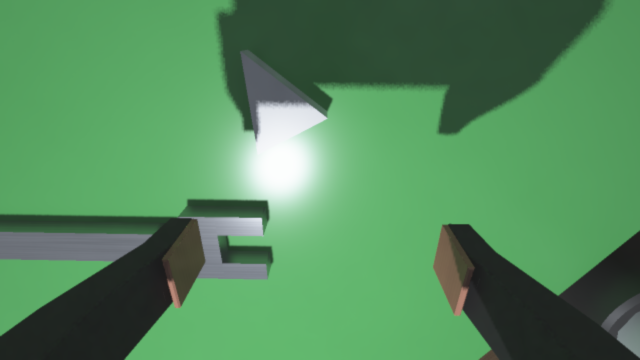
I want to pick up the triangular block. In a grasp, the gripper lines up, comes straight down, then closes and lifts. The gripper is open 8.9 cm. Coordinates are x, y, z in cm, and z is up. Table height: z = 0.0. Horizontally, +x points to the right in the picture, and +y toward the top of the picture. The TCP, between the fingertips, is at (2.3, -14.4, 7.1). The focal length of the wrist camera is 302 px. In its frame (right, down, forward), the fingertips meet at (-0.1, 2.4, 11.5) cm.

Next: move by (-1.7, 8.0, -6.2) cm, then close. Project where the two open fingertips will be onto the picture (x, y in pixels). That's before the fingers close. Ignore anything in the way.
(187, 12) and (383, 13)

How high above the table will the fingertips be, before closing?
0.9 cm

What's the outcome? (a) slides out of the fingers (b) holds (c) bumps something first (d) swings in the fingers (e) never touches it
e

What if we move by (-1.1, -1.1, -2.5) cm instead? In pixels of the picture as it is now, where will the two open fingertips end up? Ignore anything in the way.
(202, 226) and (391, 230)

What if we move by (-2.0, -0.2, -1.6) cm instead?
(171, 221) and (377, 226)

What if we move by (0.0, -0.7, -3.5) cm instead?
(231, 209) and (411, 213)

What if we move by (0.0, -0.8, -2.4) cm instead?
(224, 223) and (416, 227)

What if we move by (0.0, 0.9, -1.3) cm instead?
(210, 203) and (430, 208)

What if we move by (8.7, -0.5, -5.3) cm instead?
(399, 191) and (566, 194)

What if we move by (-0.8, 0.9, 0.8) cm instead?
(165, 233) and (424, 239)

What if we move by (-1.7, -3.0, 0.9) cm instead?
(163, 313) and (386, 320)
